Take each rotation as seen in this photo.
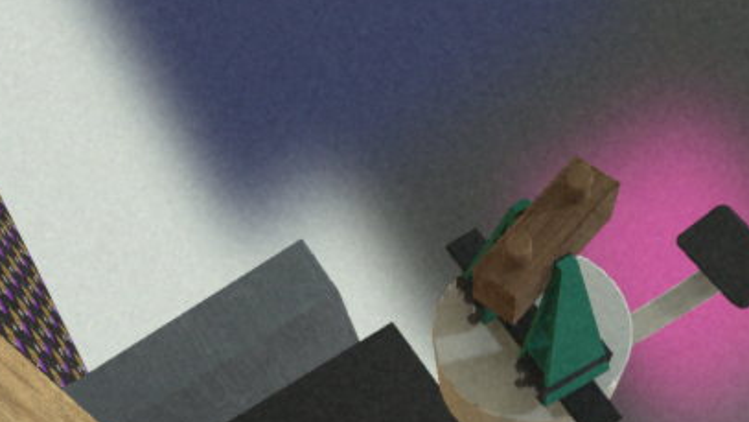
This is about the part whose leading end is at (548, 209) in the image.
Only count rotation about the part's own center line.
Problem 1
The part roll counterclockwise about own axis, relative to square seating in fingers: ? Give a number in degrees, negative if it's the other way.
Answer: 17
